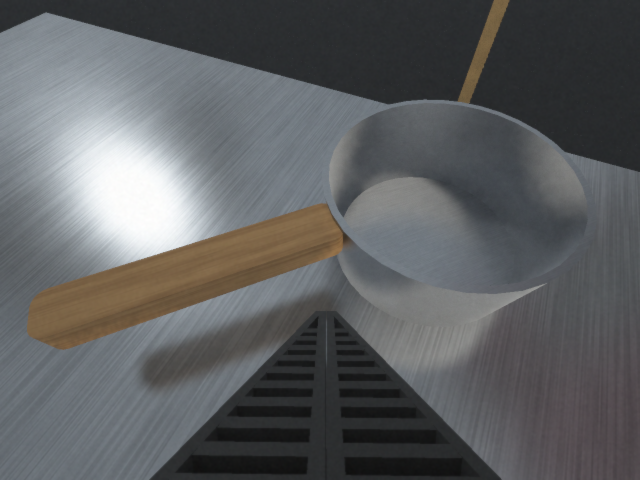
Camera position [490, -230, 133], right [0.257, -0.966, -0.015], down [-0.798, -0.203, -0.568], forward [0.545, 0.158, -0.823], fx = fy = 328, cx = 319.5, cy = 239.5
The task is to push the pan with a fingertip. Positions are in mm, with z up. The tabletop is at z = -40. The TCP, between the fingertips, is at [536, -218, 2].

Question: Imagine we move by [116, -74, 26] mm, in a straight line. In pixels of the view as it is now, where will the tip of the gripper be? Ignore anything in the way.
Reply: [525, 127]

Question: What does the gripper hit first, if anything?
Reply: The pan
